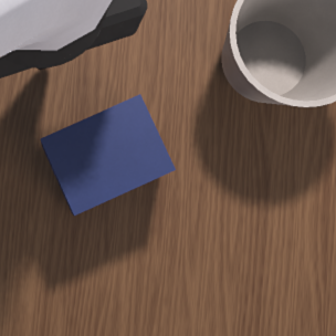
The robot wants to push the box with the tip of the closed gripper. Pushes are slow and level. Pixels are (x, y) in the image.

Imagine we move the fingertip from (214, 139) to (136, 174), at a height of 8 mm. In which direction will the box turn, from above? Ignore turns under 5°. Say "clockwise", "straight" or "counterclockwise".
clockwise
